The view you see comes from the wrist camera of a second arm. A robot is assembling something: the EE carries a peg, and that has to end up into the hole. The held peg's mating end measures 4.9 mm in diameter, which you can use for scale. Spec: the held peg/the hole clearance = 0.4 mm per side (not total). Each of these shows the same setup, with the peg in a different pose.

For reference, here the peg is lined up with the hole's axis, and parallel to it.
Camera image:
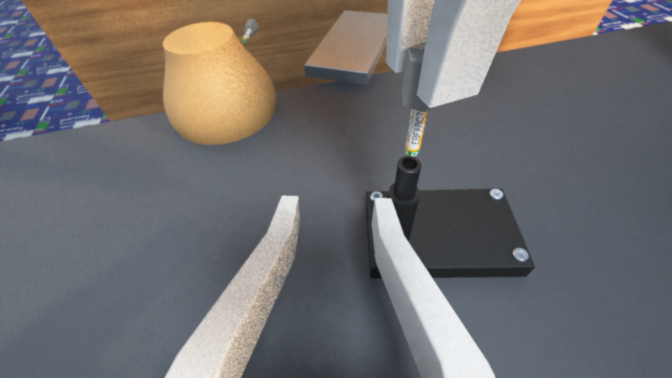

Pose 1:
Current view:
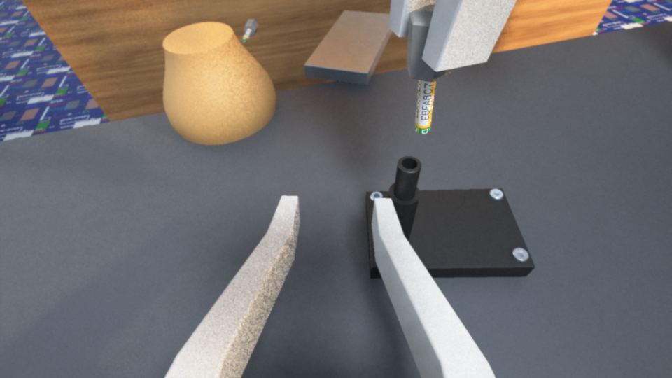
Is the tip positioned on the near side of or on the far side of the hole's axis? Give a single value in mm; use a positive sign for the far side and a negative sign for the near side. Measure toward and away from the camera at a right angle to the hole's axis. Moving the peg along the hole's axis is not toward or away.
1.7
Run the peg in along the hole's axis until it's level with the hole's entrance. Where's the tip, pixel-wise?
x=415, y=161

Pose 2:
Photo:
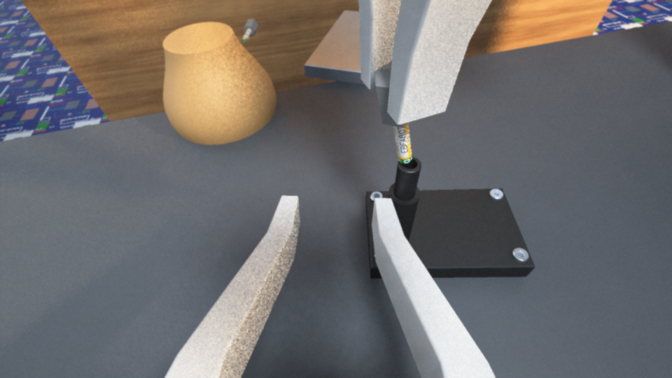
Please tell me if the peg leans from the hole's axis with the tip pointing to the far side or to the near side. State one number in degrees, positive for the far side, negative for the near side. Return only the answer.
6
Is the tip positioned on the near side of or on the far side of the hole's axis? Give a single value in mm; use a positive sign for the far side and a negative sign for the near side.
0.8
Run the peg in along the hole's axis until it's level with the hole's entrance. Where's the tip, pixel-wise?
x=404, y=161

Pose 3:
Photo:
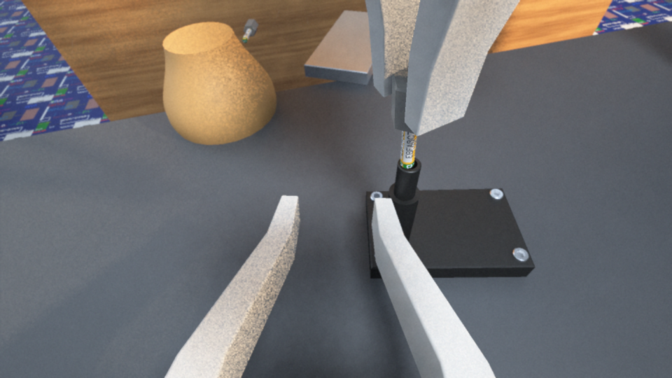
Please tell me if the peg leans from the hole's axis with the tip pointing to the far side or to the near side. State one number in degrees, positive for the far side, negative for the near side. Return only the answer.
6
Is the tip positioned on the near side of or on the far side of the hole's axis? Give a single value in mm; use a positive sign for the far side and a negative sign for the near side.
-0.8
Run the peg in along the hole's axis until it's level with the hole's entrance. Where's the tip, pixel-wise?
x=406, y=164

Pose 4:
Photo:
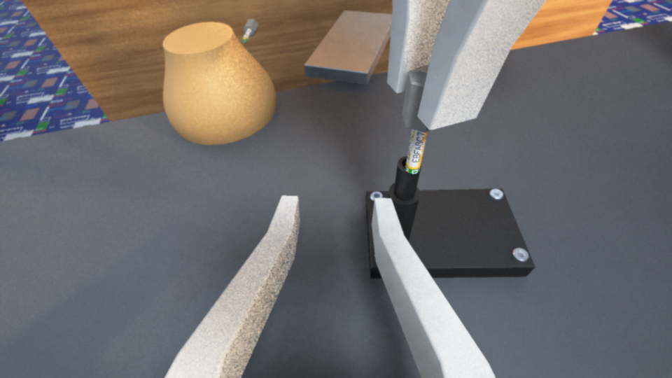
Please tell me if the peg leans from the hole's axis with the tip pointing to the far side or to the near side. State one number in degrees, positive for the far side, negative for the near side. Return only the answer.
-1
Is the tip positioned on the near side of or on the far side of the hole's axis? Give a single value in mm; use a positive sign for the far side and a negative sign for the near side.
-3.2
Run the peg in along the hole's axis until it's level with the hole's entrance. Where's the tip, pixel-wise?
x=412, y=170

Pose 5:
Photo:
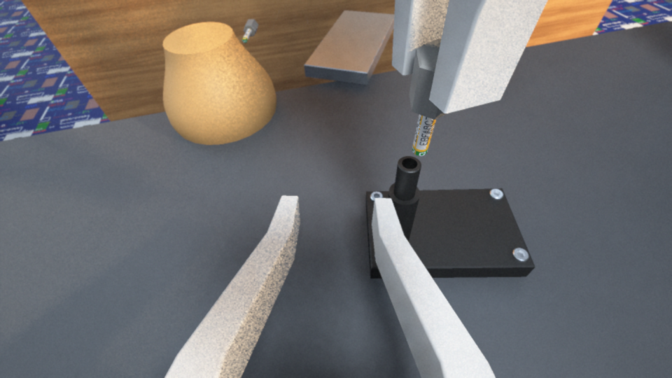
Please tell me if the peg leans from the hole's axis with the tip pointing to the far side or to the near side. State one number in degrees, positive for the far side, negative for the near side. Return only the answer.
10
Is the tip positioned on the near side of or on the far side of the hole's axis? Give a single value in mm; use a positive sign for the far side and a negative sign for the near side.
-5.0
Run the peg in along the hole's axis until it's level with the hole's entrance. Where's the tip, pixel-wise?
x=414, y=174

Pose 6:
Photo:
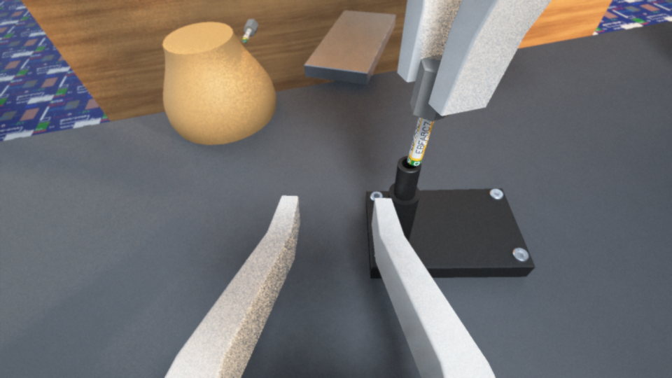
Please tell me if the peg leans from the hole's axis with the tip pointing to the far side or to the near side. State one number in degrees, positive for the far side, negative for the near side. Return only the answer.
-5
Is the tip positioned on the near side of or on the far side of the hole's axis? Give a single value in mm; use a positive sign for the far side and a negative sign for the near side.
-0.3
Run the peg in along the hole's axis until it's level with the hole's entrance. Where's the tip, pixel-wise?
x=413, y=164

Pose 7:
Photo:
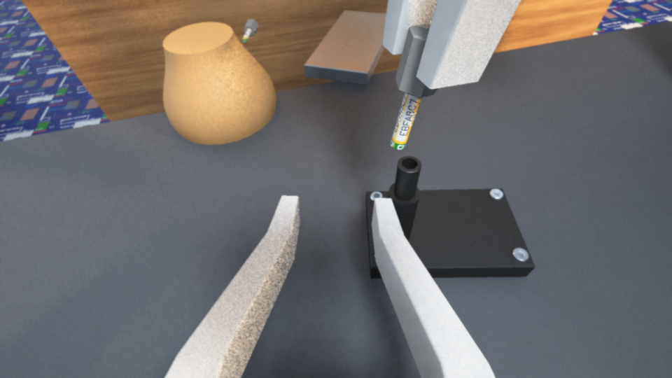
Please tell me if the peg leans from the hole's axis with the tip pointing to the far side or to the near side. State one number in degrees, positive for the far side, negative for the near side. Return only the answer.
-5
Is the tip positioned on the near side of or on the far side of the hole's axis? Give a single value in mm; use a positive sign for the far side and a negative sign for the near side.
-3.8
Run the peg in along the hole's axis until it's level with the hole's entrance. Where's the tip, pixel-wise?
x=394, y=169
